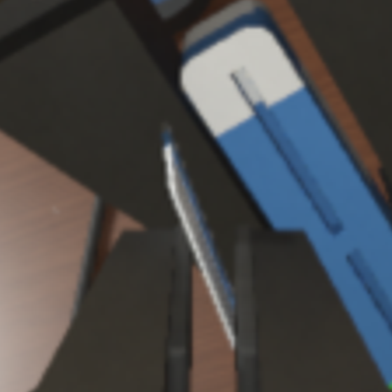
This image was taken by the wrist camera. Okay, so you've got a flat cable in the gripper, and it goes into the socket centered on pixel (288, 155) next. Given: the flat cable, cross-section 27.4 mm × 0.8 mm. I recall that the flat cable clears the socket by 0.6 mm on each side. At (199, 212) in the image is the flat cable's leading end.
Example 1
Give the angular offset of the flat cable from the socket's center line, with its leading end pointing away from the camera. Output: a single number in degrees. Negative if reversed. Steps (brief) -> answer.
Leading end at (199, 212)
20 mm back along its center line: (209, 271)
If it were straight, that would be at (199, 276)
The difference has a component of 4.3 px closer to the camera
At about 7.33 px/mm, that's 4.3 / 7.33 = 0.6 mm
Its back end leans asin(0.6 / 20) = 2° that way, so its leading end points farther from the camera
Final answer: 2

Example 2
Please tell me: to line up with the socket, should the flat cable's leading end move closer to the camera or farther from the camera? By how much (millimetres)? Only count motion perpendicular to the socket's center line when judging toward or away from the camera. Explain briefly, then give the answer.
Leading end at (199, 212), socket at (288, 155)
Gap along the axis ≈ 8.1 mm
Pushed straight in, it lands at (199, 189)
Its miss has a component of 28.0 px farther from the camera
Scale that way ≈ 6.58 px/mm
Offset = 28.0 / 6.58 = 4.3 mm
Final answer: 4.3 mm closer

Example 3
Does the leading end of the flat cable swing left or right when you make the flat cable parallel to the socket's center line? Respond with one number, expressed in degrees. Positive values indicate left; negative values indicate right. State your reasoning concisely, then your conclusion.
Leading end at (199, 212)
20 mm back along its center line: (209, 271)
If it were straight, that would be at (199, 276)
The difference has a component of 11.0 px right
At about 8.14 px/mm, that's 11.0 / 8.14 = 1.4 mm
Its back end leans asin(1.4 / 20) = 4° that way, so its leading end points left
Final answer: -4

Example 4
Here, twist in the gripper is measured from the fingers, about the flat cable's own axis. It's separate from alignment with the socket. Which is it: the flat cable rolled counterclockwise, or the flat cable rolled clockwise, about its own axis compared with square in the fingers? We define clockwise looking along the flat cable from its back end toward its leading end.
Counterclockwise

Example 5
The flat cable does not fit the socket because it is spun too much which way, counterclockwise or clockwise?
clockwise

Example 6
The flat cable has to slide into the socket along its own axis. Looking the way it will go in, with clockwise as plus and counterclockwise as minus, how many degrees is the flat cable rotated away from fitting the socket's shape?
+12°

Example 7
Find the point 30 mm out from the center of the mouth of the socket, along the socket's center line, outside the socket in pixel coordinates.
(302, 244)

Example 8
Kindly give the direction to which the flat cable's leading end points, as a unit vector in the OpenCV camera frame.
[-0.10, -0.43, 0.90]

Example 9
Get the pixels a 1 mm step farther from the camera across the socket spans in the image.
6.6

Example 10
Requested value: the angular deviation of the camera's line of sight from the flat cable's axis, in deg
22

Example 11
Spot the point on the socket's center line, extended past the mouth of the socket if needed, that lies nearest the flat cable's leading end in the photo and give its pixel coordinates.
(292, 176)

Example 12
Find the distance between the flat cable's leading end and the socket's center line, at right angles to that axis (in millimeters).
13.5
